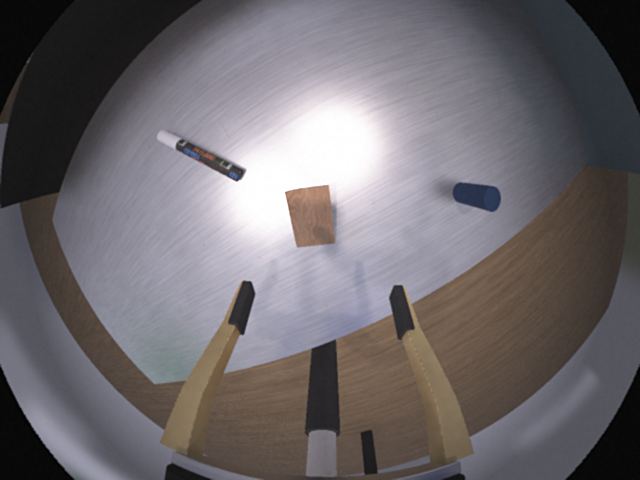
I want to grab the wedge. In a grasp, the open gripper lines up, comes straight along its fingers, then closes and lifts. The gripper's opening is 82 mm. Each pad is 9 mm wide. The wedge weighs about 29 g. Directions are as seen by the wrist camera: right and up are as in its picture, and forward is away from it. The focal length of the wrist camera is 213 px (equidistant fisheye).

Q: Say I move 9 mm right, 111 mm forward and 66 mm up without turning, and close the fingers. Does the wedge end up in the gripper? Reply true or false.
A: false
